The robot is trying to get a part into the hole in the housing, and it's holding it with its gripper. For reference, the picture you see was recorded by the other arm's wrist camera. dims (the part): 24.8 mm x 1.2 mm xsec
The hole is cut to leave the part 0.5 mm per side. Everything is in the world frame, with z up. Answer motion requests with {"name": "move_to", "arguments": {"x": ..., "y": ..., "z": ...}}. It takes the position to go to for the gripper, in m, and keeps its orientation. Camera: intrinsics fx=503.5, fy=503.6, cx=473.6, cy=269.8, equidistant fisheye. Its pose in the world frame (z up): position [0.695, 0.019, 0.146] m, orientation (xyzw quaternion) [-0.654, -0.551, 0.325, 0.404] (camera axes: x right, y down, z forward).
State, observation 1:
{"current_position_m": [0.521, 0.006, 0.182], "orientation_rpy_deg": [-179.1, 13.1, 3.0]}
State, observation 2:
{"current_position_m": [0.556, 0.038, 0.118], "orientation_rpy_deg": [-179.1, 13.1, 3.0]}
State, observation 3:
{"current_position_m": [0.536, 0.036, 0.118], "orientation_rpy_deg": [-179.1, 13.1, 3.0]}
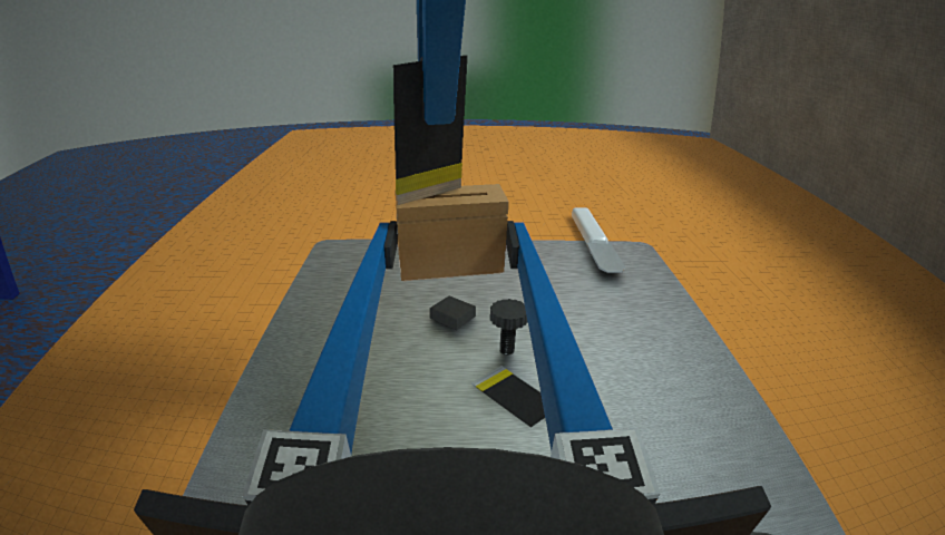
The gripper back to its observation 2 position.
{"name": "move_to", "arguments": {"x": 0.556, "y": 0.038, "z": 0.118}}
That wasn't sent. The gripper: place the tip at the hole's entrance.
{"name": "move_to", "arguments": {"x": 0.536, "y": 0.043, "z": 0.118}}
